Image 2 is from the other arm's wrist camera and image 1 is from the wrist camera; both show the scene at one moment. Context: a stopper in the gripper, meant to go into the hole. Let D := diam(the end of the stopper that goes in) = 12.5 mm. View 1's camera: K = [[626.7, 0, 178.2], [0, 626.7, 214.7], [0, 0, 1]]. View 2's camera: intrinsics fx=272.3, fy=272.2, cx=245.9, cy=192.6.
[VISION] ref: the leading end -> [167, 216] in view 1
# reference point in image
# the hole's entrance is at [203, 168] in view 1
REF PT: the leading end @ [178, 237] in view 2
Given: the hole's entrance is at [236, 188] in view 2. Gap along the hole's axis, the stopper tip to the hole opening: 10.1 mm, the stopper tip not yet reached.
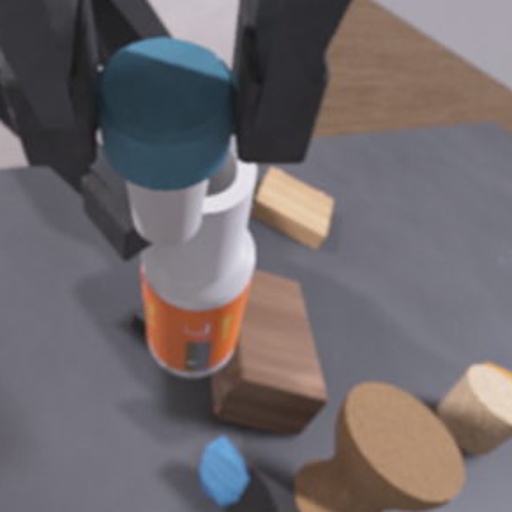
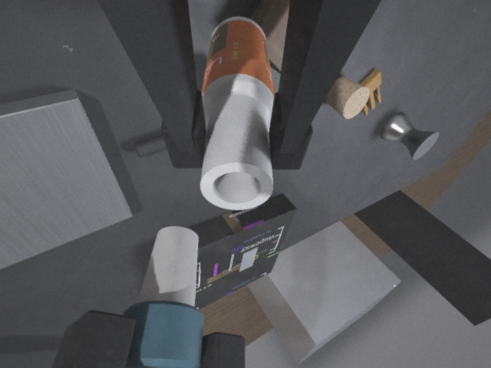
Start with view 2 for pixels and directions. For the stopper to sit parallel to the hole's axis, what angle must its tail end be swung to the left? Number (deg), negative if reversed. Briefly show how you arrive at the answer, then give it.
Leading end at [178, 237]
20 mm back along its center line: [165, 314]
If it were straight, that would be at [165, 314]
The difference has a component of 0.0 px to the left
At about 4.52 px/mm, that's 0.0 / 4.52 = 0.0 mm
Its tail end leans asin(0.0 / 20) = 0° that way
Answer: 0

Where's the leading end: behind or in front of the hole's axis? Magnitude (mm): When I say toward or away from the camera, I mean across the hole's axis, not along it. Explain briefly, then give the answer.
View 2: leading end at [178, 237], hole at [236, 188]
View 1: leading end at [167, 216], hole at [203, 168]
Let g be the gap along the axis, d the offset away from view 2's camera, and s the offset to the right in view 2
s ≈ -14.7 mm
In view 2 it looks 13.4 mm out along the axis: 0.76 g + 0.64 d + 0.08 s = 13.4
In view 1 it looks -8.2 mm out along the axis: 0.59 g - 0.65 d + 0.48 s = -8.2
Solving: g = 10.0 mm, d = 10.9 mm
Answer: 10.9 mm behind

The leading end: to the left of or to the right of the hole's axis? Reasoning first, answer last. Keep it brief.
Leading end at [178, 237], hole at [236, 188]
Gap along the axis ≈ 10.1 mm
Pushed straight in, it lands at [183, 207]
Its miss has a component of 51.8 px to the left
Scale that way ≈ 3.54 px/mm
Offset = 51.8 / 3.54 = 14.6 mm
Answer: Left
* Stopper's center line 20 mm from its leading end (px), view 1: [166, 139]
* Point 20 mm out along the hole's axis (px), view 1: [208, 96]
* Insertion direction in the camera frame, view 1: [-0.01, 0.52, 0.85]
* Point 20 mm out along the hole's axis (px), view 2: [236, 256]
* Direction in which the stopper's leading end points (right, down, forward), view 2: [-0.01, -0.78, 0.63]
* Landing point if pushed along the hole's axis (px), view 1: [167, 246]
